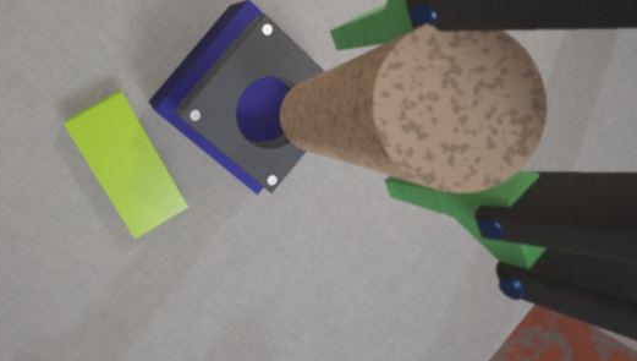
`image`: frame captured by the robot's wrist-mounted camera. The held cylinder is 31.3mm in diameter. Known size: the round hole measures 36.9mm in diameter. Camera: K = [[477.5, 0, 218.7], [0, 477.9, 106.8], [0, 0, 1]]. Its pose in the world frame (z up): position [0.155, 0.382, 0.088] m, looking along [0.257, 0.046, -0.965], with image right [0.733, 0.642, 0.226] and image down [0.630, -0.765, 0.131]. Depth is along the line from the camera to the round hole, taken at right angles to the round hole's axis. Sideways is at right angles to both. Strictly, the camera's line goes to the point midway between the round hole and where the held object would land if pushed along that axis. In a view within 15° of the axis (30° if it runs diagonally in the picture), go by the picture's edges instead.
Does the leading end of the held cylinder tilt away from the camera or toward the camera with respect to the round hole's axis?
Away

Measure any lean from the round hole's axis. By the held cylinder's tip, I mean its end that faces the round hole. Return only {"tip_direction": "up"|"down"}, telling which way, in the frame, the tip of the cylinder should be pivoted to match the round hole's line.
{"tip_direction": "up"}

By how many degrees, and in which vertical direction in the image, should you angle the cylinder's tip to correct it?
4° up

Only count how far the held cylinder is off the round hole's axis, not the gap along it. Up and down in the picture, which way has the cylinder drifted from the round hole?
Up

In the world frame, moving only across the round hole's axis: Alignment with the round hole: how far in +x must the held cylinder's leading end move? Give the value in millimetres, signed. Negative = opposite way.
-3.2

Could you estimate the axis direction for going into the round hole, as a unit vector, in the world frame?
[0.00, 0.00, -1.00]

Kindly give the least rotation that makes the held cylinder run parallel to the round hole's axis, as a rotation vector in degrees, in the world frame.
[-1, 16, 0]

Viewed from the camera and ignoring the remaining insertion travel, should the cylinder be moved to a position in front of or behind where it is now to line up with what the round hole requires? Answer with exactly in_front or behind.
in_front

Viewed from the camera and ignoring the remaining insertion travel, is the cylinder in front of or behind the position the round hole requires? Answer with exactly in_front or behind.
behind

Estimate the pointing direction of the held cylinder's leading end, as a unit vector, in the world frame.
[0.27, 0.01, -0.96]
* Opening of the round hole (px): (271, 112)
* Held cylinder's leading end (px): (316, 115)
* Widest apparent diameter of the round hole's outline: 74 px
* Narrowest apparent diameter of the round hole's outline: 69 px
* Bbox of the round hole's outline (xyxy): [236, 76, 305, 148]
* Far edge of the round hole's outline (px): (303, 125)
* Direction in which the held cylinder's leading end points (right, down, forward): [-0.01, 0.03, 1.00]
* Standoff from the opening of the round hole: 36.2 mm
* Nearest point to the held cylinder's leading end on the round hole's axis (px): (299, 124)
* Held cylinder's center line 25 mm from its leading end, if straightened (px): (344, 125)
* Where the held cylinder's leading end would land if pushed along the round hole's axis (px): (285, 105)
